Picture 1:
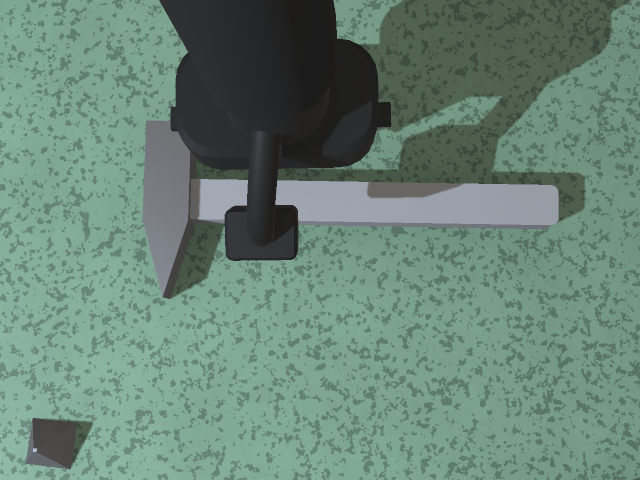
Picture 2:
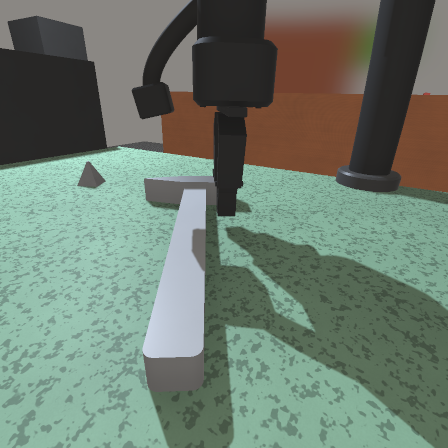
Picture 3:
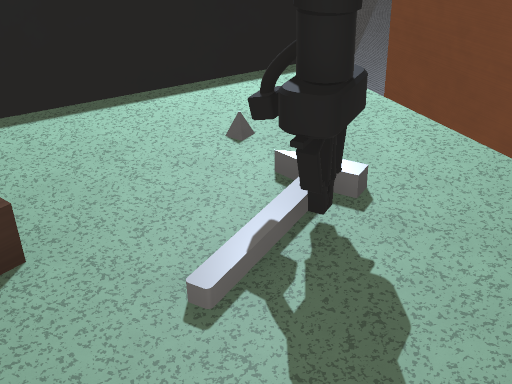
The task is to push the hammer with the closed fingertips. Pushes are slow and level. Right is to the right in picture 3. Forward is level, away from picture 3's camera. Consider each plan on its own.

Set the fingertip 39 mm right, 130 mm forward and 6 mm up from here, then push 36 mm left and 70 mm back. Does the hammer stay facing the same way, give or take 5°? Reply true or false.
true

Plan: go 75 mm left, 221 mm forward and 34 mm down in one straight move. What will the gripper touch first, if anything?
The hammer

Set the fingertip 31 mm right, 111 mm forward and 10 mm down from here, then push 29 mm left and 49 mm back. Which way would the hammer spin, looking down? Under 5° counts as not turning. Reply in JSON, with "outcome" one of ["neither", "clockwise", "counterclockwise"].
{"outcome": "neither"}
